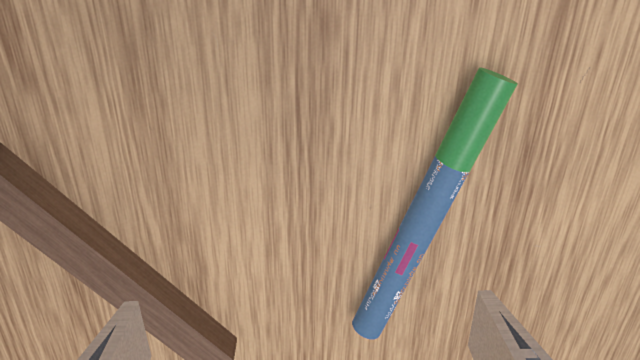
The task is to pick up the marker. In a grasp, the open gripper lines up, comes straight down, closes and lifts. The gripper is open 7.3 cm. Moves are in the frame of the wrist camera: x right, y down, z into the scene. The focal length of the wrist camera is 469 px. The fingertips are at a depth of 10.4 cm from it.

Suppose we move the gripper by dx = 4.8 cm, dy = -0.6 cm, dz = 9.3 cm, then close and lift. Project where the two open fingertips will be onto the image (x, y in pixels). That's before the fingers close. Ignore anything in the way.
(341, 243) and (513, 238)

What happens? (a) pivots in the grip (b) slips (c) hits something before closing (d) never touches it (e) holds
d
